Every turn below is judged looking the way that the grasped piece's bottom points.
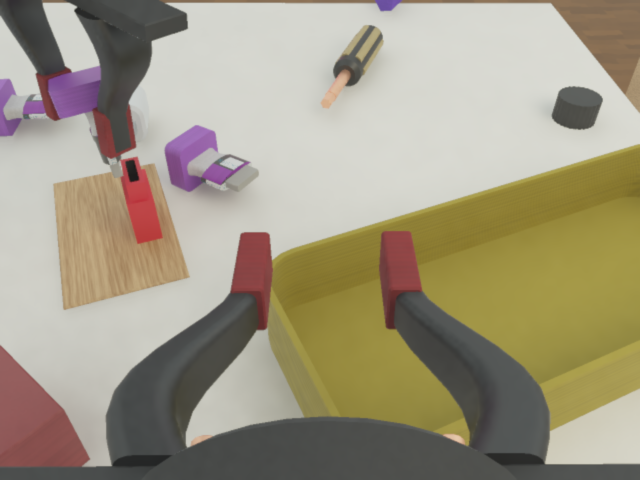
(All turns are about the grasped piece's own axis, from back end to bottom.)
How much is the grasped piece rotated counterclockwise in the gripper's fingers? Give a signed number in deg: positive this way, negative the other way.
-27
